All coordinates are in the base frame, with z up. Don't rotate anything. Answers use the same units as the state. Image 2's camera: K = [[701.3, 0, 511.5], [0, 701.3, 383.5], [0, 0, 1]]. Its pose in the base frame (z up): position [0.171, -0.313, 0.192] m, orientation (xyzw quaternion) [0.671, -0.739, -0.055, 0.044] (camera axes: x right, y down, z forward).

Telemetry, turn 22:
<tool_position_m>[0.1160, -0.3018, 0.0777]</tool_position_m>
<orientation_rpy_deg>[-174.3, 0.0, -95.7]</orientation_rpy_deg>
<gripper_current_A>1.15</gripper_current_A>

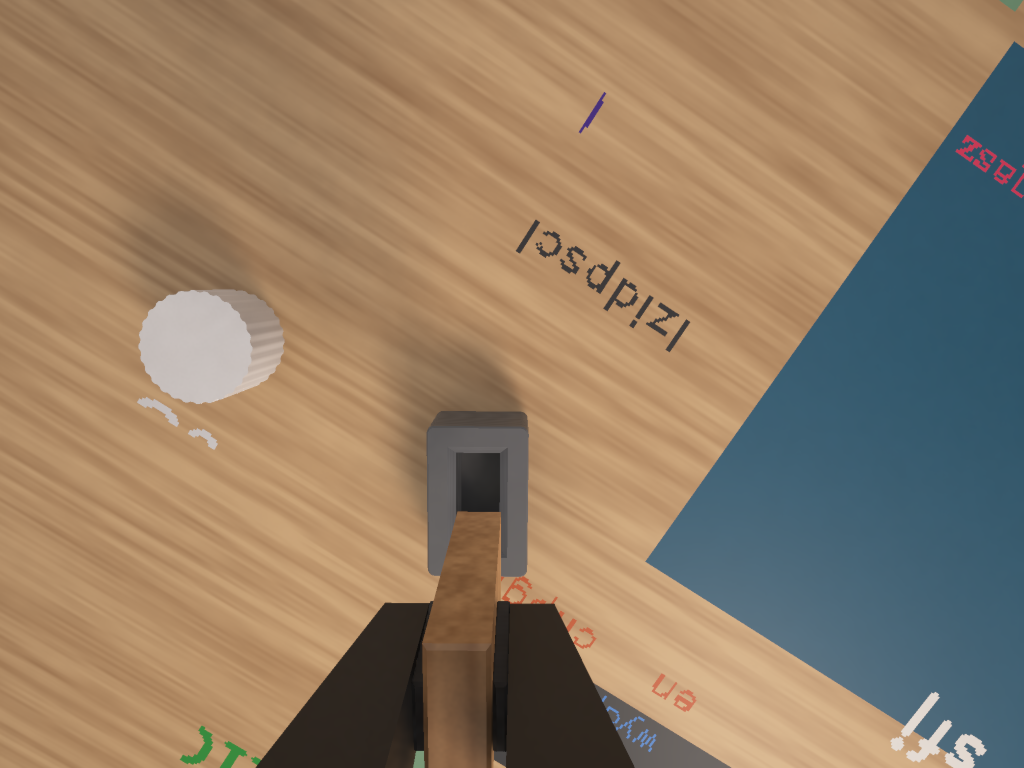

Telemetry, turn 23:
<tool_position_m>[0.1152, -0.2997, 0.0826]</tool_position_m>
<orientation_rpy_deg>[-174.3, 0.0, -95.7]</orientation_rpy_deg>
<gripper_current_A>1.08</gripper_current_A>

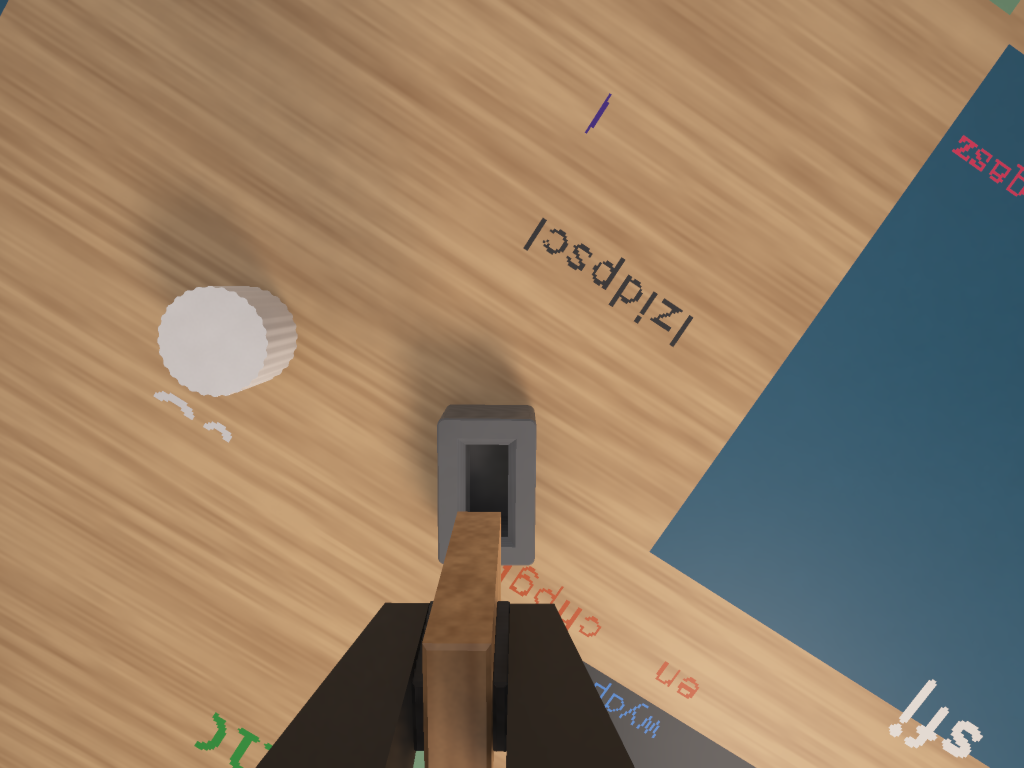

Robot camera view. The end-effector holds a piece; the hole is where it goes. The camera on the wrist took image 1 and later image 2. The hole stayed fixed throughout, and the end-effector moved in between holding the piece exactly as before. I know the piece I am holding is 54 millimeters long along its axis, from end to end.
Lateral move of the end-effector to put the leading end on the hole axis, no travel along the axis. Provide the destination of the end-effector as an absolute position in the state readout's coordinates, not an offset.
[0.1197, -0.3000, 0.0826]

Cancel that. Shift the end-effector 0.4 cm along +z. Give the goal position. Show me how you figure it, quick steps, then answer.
Now at [0.1152, -0.2997, 0.0826]
Move by [0.0000, 0.0000, 0.0040]
x: 0.1152 + 0.0000 = 0.1152
y: -0.2997 + 0.0000 = -0.2997
z: 0.0826 + 0.0040 = 0.0866
So: [0.1152, -0.2997, 0.0866]

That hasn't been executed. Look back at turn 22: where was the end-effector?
[0.1160, -0.3018, 0.0777]
